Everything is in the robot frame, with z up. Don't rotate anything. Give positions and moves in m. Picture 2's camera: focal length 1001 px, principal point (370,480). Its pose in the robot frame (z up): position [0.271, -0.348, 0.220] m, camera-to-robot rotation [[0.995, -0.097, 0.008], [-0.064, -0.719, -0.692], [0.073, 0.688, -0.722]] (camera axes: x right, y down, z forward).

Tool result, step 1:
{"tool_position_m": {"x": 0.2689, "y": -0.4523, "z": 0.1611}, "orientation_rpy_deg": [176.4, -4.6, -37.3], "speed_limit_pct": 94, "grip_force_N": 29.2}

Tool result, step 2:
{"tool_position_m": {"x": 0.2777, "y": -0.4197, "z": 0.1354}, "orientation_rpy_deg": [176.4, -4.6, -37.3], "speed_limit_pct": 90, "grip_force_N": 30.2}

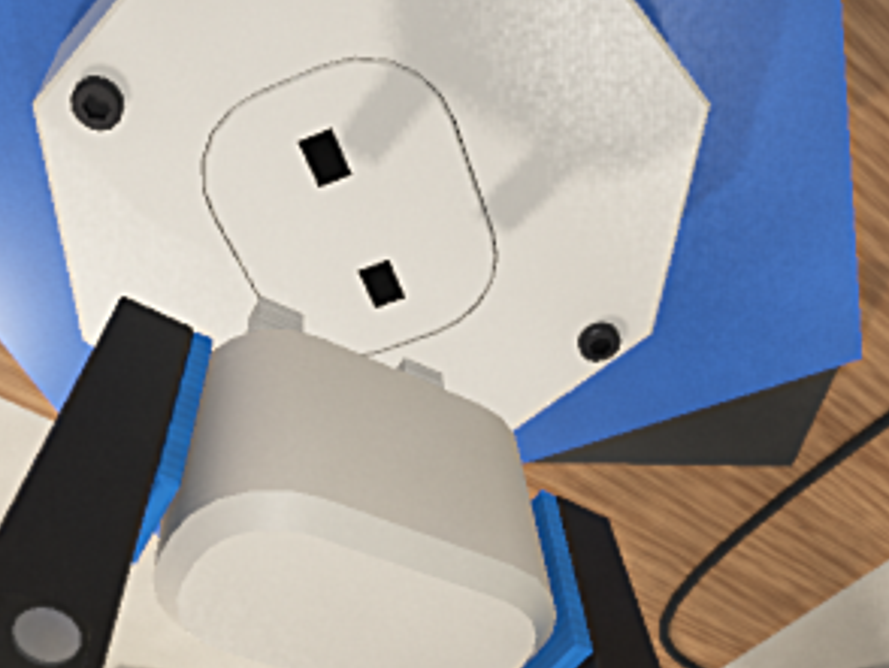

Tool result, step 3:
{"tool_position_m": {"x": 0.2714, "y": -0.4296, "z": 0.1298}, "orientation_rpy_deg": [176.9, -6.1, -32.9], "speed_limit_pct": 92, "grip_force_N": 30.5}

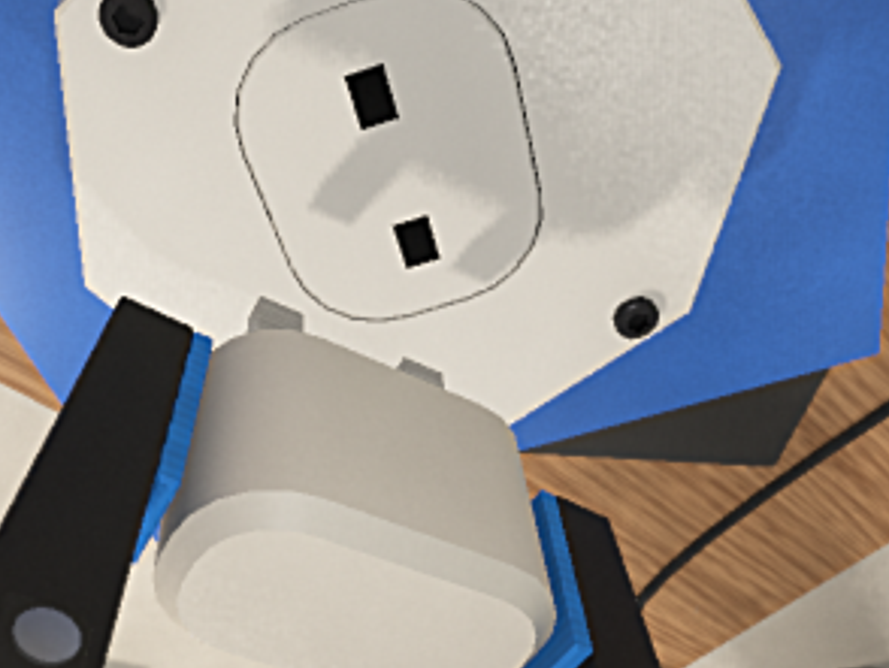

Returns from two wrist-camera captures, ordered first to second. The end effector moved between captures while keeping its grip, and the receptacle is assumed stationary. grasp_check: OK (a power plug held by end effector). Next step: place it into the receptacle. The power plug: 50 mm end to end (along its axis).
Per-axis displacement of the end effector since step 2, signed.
{"x": -0.0063, "y": -0.0099, "z": -0.0056}
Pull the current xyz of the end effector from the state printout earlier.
{"x": 0.2714, "y": -0.4296, "z": 0.1298}
